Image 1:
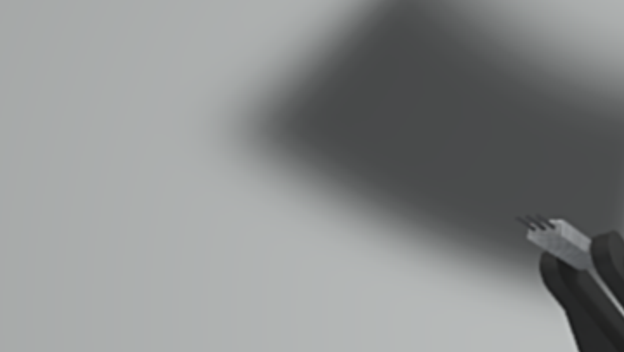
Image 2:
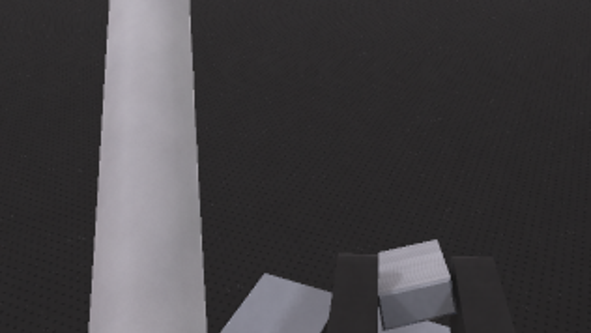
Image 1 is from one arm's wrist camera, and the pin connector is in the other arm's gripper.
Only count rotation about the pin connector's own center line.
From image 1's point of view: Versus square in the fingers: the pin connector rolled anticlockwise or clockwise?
Clockwise
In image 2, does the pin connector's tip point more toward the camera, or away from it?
Away
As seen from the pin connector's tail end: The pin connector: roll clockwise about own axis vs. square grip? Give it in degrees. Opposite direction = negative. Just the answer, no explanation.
-12
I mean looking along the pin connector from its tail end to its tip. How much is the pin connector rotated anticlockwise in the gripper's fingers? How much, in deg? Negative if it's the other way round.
+12
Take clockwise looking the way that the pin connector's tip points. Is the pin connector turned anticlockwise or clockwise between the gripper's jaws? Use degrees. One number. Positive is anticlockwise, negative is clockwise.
+12
